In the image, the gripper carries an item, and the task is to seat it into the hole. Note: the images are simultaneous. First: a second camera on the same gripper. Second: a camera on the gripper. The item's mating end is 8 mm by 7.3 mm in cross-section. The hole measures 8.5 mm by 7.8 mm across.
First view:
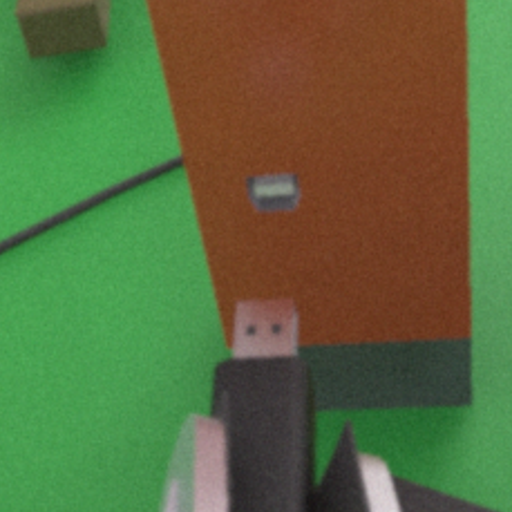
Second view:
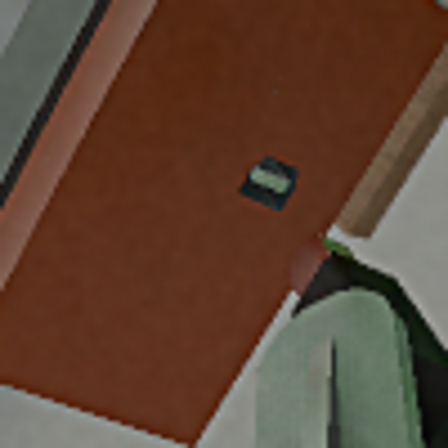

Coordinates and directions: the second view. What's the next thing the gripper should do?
It's lined up and straight, so guide it straight in.
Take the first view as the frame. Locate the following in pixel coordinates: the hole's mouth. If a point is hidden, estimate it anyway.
(273, 193)
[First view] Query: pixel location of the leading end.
(268, 316)
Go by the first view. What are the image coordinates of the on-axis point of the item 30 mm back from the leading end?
(260, 504)
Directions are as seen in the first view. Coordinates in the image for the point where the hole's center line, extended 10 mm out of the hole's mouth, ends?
(272, 235)
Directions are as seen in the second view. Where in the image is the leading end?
(318, 259)
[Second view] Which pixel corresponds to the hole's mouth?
(270, 182)
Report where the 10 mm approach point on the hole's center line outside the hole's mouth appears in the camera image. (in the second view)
(287, 209)
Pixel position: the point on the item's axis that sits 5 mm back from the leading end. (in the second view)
(329, 276)
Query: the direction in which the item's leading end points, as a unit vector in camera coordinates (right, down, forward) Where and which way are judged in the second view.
[-0.26, -0.55, 0.79]
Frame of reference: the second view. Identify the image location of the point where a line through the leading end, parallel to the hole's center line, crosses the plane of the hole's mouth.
(270, 183)
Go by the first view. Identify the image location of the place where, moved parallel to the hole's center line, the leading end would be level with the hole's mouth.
(273, 192)
